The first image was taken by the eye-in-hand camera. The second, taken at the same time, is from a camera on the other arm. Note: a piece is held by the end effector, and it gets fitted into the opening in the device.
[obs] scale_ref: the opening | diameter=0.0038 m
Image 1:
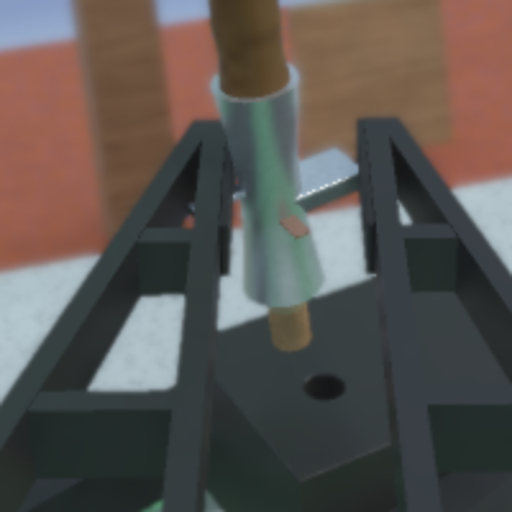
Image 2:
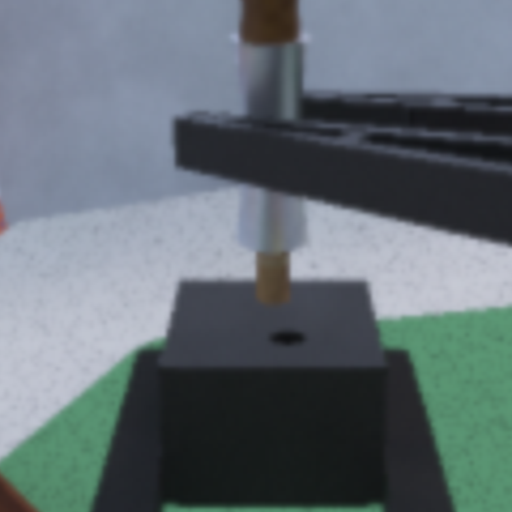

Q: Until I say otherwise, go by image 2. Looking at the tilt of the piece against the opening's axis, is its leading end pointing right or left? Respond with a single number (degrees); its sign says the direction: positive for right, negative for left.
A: +0.6

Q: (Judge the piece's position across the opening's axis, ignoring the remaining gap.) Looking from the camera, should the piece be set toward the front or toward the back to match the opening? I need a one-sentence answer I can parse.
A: It should be set toward the back.

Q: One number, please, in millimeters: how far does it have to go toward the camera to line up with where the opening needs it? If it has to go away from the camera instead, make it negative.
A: -2.5 mm

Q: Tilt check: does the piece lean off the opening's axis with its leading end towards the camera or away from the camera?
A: away

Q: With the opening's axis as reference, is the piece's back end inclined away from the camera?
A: no

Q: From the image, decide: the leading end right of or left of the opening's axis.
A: left
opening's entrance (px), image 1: (324, 386)
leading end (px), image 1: (291, 339)
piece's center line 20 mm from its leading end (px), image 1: (265, 155)
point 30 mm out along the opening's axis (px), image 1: (322, 101)
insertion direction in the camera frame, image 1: [0.01, 0.90, 0.43]
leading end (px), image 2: (273, 297)
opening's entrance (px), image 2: (287, 337)
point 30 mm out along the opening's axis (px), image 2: (288, 56)
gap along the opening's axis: 5.4 mm
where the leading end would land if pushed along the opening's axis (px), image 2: (273, 346)
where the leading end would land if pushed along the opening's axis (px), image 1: (292, 386)

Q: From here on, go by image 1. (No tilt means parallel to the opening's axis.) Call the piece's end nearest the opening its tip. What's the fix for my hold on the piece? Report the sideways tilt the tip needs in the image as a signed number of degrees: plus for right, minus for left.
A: -5.7°

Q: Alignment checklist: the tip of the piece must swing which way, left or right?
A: left

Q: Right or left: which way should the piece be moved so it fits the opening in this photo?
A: right

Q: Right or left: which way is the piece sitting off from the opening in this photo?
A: left
